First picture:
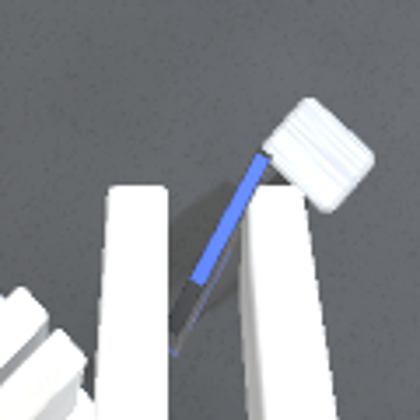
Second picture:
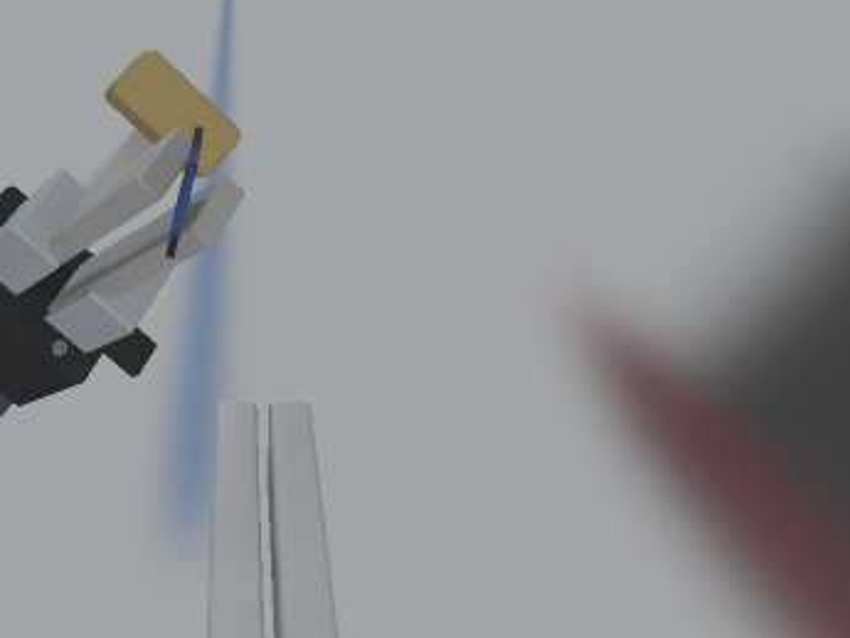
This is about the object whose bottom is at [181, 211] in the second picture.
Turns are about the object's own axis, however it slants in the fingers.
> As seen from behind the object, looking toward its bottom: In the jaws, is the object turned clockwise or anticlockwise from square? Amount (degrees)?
clockwise, 30°
